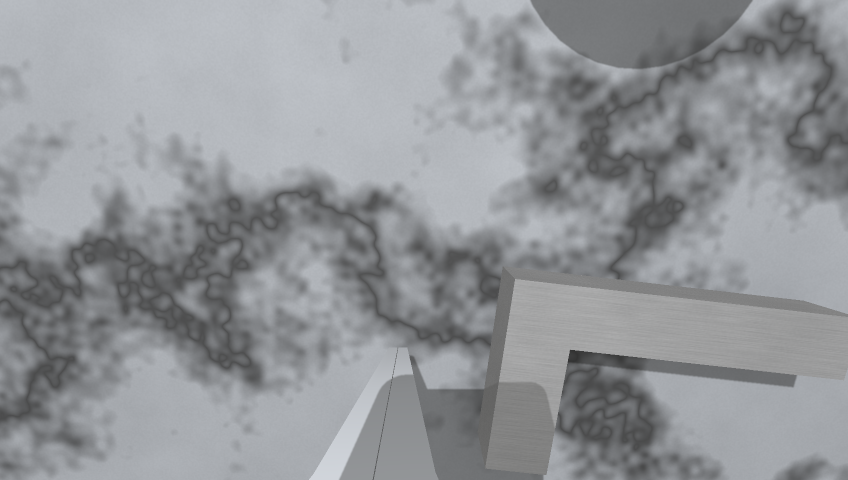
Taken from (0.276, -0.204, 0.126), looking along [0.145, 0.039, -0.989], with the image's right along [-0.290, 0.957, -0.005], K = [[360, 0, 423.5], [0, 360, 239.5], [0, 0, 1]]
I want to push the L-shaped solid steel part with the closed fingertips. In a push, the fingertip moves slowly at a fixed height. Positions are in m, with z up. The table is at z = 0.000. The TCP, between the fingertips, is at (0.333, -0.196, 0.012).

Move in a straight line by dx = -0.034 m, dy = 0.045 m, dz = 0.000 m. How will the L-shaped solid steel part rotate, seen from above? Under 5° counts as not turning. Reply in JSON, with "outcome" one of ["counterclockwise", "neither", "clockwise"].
{"outcome": "clockwise"}

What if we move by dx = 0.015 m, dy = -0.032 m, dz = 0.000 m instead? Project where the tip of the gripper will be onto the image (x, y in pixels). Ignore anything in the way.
(294, 372)
